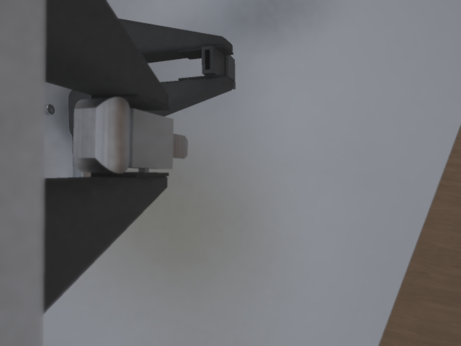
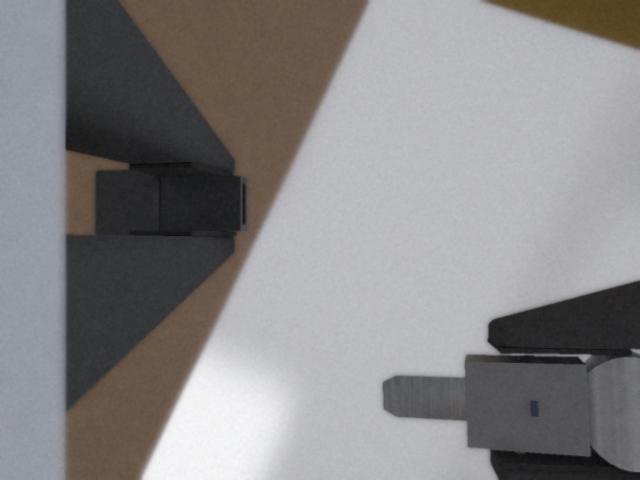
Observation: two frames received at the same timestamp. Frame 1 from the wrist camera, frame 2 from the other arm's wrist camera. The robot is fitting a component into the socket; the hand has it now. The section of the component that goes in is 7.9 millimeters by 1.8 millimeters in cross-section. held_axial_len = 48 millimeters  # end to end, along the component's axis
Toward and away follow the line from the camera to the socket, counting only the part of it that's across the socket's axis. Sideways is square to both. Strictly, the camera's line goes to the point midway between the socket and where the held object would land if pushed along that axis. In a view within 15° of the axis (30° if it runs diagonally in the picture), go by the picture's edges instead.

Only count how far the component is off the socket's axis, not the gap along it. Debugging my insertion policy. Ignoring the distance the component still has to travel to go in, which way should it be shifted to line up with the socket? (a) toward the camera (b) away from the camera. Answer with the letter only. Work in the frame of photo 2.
a
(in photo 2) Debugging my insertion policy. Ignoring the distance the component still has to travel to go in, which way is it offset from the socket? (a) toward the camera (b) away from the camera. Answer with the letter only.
b
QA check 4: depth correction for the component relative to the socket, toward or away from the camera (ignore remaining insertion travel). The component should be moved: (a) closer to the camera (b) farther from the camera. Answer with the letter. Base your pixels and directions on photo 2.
a
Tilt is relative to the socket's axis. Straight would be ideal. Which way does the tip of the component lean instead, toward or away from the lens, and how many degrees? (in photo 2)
Away from the lens, 8°
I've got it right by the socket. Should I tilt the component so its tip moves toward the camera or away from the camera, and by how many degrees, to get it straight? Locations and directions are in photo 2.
Tip toward the camera, 8°
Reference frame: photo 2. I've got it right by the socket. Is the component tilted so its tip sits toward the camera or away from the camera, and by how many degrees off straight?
Tip away from the camera, 8°
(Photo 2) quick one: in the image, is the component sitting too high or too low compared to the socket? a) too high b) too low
b
